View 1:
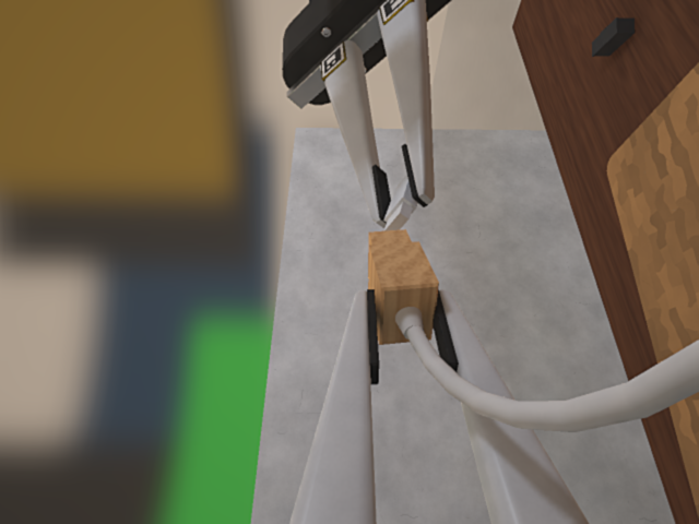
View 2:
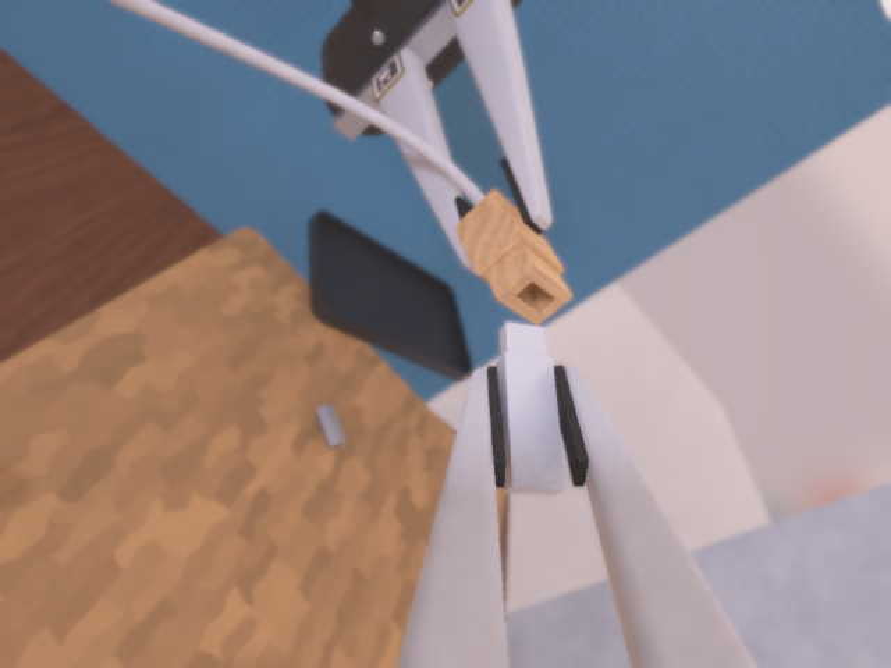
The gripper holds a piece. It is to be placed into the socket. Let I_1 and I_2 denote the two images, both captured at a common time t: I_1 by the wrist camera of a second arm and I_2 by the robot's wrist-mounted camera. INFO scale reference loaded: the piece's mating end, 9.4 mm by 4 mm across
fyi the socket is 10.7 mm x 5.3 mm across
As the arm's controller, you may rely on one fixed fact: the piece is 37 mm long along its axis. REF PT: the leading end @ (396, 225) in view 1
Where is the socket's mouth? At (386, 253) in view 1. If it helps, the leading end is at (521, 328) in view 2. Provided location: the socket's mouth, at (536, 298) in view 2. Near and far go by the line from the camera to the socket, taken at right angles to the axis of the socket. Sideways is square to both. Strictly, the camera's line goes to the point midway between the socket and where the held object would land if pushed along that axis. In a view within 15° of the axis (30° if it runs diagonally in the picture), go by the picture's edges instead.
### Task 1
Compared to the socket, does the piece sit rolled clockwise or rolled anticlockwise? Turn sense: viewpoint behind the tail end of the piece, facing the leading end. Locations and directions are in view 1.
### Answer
anticlockwise
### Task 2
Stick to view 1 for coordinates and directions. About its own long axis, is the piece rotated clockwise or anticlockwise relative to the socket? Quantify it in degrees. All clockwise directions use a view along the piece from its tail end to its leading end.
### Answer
anticlockwise, 32.8°
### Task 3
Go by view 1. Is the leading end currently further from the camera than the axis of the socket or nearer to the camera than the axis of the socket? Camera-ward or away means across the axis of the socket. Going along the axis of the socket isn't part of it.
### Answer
nearer
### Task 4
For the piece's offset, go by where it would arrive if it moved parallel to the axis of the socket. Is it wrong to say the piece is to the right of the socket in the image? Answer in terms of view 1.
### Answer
No
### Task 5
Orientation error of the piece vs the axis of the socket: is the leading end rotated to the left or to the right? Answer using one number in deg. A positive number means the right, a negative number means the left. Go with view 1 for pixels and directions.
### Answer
-19.4
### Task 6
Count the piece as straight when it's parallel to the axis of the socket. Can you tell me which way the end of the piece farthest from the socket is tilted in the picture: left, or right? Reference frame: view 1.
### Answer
Right
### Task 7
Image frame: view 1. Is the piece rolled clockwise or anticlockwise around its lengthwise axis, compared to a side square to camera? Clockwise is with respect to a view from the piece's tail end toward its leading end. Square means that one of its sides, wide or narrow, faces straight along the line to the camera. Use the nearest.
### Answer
anticlockwise
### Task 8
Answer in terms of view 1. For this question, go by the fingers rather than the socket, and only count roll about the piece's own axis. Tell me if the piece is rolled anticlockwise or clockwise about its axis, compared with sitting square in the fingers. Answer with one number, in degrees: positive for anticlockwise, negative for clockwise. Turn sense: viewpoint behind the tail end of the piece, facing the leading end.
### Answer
-18.1
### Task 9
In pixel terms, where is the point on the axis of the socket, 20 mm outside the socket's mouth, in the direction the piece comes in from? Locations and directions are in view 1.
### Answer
(375, 223)
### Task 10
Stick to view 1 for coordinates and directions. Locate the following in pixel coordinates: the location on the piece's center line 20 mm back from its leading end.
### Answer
(404, 199)
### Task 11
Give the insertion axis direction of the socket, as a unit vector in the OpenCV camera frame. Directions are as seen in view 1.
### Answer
[0.12, 0.56, -0.82]
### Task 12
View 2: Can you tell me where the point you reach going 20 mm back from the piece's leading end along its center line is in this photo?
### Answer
(527, 410)
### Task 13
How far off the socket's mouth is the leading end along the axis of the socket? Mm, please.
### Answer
8.7 mm
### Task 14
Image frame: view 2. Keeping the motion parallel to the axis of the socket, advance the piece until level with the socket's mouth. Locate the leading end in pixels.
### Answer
(508, 302)
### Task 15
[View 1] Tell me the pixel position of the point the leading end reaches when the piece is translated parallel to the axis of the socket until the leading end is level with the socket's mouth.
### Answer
(402, 238)
